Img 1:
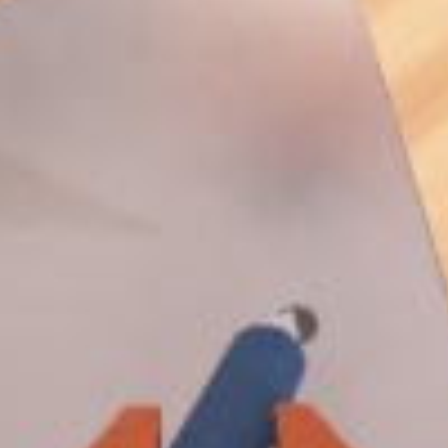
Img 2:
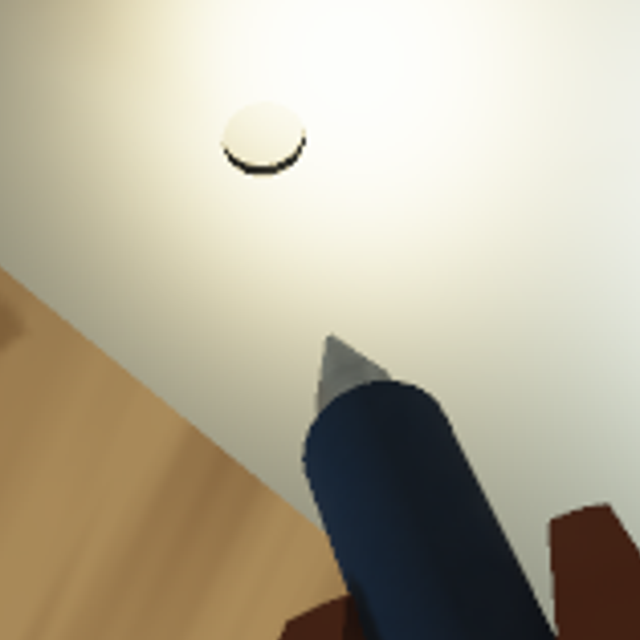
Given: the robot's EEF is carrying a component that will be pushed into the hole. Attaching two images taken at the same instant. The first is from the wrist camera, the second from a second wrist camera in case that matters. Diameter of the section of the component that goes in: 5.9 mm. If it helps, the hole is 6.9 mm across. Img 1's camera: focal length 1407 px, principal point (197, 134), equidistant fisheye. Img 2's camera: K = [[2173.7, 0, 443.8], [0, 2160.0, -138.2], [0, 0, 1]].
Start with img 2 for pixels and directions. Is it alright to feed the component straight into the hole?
No. Swing the component's back end 6.9° left and 2.5° away from the camera, pivoting on its leading end. Shift the component 2.8 mm left and 9.0 mm towards the camera. Then push it straight in.
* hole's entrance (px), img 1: (296, 326)
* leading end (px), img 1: (290, 314)
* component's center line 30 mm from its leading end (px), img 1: (241, 410)
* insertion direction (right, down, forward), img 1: [0.13, -0.27, 0.95]
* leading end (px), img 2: (330, 340)
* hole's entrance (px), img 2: (264, 139)
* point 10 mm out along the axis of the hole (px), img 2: (272, 197)
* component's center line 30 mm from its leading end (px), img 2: (427, 565)
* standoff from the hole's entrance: 17.3 mm
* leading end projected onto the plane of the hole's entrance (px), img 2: (312, 228)
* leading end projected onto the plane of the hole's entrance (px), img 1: (297, 269)
